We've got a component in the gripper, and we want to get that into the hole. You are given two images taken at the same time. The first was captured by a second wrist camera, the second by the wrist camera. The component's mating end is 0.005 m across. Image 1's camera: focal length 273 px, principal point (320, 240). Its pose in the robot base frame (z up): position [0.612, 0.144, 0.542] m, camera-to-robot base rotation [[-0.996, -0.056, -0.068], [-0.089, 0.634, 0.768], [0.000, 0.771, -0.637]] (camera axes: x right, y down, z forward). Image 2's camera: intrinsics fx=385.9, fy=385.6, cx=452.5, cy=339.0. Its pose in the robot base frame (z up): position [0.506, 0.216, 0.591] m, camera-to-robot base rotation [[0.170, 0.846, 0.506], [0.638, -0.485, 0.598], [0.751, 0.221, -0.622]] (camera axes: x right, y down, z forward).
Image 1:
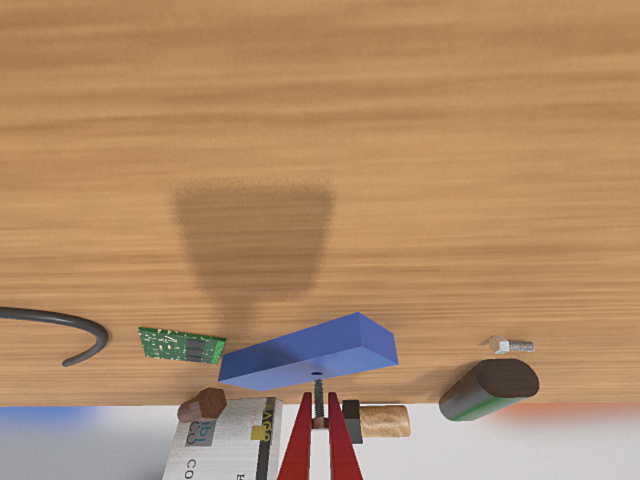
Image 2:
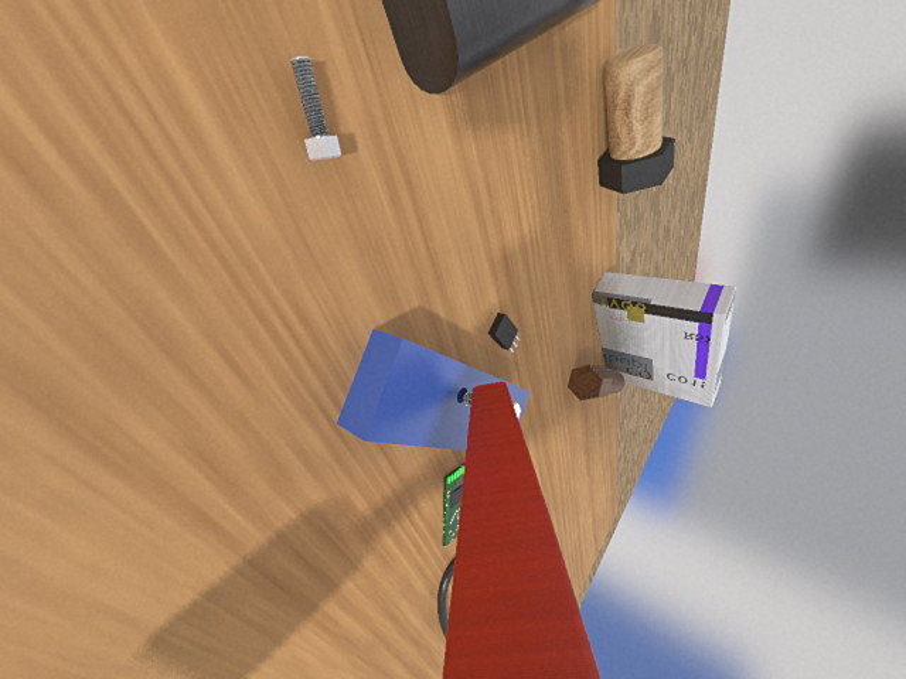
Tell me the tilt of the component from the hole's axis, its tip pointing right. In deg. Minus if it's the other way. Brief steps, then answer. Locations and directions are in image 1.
Tip at (318, 380)
20 mm back along its center line: (320, 427)
If it were straight, that would be at (317, 427)
The difference has a component of 2.2 px right
At about 2.17 px/mm, that's 2.2 / 2.17 = 1.0 mm
Its back end leans asin(1.0 / 20) = 3° that way, so its tip points left
So: -3
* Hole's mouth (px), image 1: (316, 373)
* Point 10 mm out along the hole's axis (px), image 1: (316, 395)
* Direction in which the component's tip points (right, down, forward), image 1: [-0.05, -0.78, 0.62]
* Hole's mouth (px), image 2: (462, 395)
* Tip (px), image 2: (467, 398)
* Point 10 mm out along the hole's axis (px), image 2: (483, 403)
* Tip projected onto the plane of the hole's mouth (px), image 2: (460, 395)
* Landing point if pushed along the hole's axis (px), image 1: (318, 373)
